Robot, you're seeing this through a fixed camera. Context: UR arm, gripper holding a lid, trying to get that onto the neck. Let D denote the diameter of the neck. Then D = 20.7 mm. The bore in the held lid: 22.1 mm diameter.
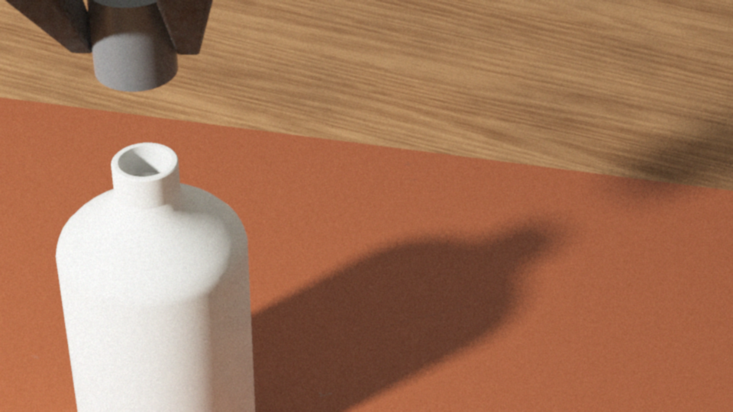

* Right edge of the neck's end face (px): x=176, y=158
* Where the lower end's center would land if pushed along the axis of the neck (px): x=145, y=161
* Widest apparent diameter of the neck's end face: 64 px
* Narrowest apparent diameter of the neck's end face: 36 px
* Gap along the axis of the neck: 33.4 mm
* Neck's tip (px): x=144, y=161
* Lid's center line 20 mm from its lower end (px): x=131, y=11
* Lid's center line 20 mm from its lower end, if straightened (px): x=131, y=11
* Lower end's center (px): x=136, y=70
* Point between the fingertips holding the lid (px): x=136, y=42
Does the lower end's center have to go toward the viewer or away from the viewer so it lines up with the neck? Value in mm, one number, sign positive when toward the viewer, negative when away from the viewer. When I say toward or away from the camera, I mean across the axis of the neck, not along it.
-0.1
